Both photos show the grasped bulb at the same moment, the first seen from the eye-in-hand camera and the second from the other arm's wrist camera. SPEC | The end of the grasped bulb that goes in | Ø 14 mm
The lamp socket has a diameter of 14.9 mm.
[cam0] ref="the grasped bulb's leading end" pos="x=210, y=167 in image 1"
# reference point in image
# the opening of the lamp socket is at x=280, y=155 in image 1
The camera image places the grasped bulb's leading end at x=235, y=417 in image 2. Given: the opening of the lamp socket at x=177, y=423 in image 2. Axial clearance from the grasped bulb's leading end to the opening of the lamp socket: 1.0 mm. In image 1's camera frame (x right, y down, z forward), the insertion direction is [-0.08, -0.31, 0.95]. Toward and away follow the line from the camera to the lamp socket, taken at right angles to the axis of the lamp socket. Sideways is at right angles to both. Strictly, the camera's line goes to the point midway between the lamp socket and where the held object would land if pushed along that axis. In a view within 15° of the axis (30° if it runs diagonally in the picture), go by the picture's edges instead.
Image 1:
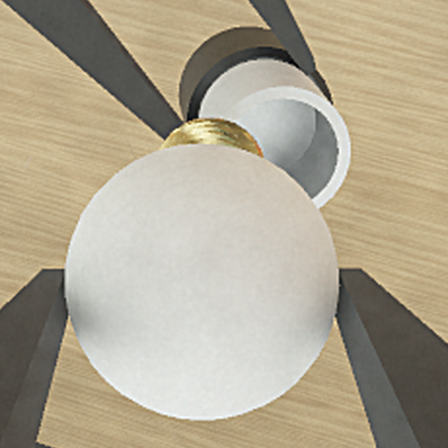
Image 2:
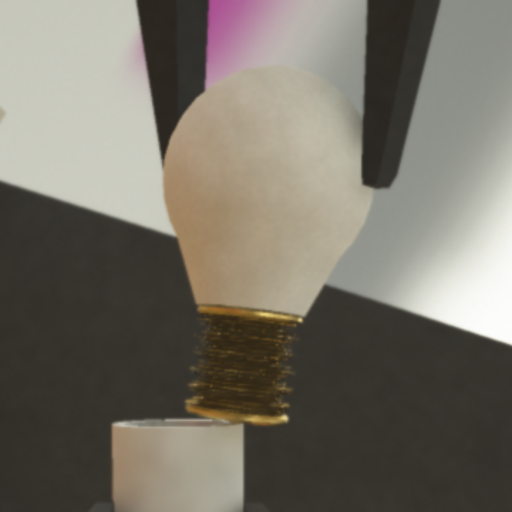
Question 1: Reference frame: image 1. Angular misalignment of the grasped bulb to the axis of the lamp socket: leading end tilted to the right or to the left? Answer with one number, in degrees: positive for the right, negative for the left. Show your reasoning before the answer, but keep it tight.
Leading end at x=210, y=167
30 mm back along its center line: x=201, y=278
If it were straight, that would be at x=244, y=267
The difference has a component of 43.6 px to the left
At about 10.24 px/mm, that's 43.6 / 10.24 = 4.3 mm
Its rear end leans asin(4.3 / 30) = 8° that way, so its leading end points to the right
So: 8
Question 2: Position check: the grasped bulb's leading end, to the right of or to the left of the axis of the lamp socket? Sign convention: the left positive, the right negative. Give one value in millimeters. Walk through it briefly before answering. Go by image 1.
Leading end at x=210, y=167, lamp socket at x=280, y=155
Gap along the axis ≈ 1.0 mm
Pushed straight in, it lands at x=210, y=164
Its miss has a component of 68.3 px to the left
Scale that way ≈ 7.94 px/mm
Offset = 68.3 / 7.94 = 8.6 mm
So: 8.6
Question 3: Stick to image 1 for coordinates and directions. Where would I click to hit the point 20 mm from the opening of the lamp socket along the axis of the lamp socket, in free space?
x=312, y=213
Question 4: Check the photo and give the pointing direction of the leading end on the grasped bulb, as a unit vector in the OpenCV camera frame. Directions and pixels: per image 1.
[0.06, -0.35, 0.93]
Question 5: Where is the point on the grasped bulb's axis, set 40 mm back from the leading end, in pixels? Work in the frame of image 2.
x=277, y=101
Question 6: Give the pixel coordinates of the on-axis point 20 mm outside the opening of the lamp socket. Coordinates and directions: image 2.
x=175, y=276
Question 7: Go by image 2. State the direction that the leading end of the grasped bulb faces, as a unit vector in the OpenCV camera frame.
[-0.12, 0.99, 0.12]
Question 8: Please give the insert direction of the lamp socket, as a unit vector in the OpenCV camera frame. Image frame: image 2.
[0.01, 1.00, 0.07]
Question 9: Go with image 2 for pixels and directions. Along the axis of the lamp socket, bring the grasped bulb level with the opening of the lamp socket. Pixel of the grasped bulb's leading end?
x=235, y=424
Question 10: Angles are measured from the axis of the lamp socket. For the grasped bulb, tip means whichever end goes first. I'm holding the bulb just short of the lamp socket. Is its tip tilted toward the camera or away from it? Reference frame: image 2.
Away from the camera.
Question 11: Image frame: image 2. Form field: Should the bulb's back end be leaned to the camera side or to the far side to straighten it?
The back end should be leaned 3° to the far side.
